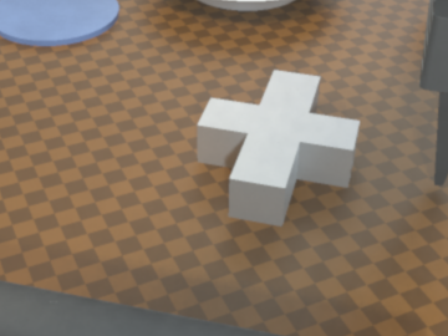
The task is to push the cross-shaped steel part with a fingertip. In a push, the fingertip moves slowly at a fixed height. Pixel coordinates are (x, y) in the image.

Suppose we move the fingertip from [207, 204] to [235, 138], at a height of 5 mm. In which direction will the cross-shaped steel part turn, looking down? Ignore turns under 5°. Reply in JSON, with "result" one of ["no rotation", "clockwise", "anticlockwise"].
{"result": "clockwise"}
